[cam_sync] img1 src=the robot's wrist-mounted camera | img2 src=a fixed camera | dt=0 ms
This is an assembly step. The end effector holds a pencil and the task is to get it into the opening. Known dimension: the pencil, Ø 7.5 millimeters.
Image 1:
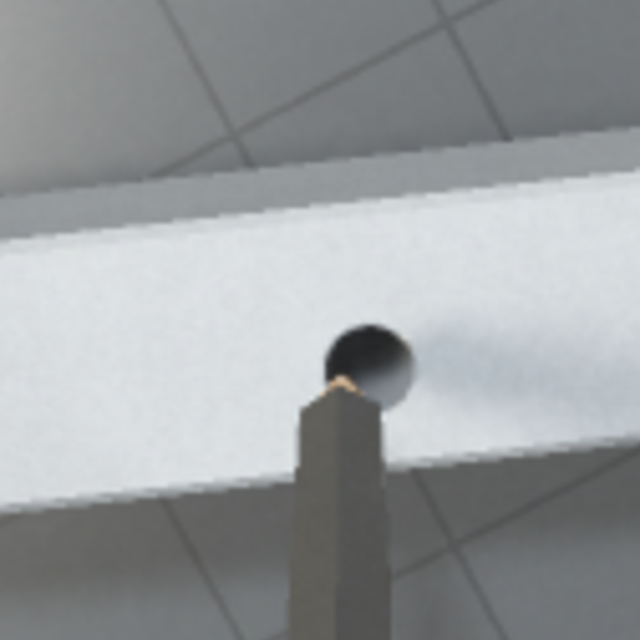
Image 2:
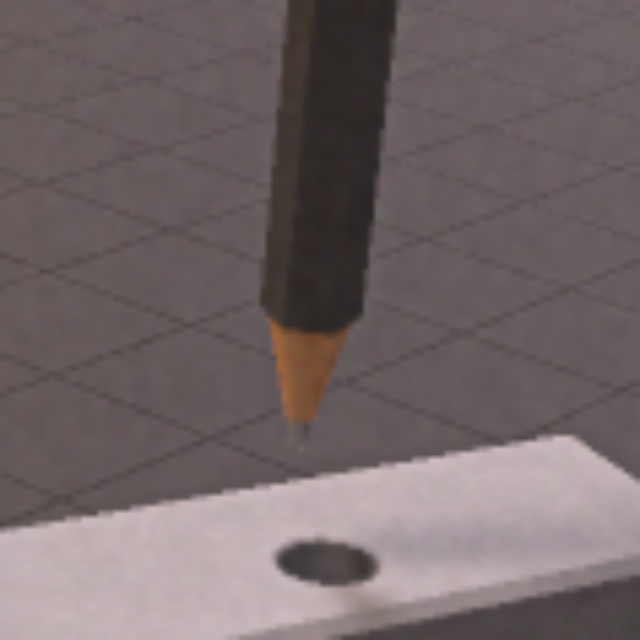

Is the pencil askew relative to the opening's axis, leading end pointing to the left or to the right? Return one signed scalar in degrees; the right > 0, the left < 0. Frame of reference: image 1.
1.3
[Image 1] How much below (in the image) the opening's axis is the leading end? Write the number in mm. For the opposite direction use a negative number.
-1.3
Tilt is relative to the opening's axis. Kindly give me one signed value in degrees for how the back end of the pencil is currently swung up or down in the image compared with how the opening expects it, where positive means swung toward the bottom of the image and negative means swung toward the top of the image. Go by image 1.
+7.2°
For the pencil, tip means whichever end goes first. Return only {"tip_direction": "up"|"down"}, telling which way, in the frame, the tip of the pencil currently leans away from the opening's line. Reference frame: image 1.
{"tip_direction": "up"}
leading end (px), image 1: (342, 379)
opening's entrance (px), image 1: (370, 370)
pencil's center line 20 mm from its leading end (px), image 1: (341, 468)
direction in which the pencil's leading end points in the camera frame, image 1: [0.00, -0.25, 0.97]
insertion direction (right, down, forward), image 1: [-0.02, -0.13, 0.99]
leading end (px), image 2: (297, 448)
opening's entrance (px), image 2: (328, 560)
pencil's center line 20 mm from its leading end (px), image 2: (321, 209)
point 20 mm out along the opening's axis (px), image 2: (345, 319)
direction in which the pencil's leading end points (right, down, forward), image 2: [-0.13, 0.78, 0.61]
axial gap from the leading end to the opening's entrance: 9.3 mm
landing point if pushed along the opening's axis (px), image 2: (289, 557)
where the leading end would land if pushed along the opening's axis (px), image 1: (339, 356)
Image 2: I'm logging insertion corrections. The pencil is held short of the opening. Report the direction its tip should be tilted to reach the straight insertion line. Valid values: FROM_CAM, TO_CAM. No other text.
TO_CAM
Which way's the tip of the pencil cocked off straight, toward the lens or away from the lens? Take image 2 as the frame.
Away
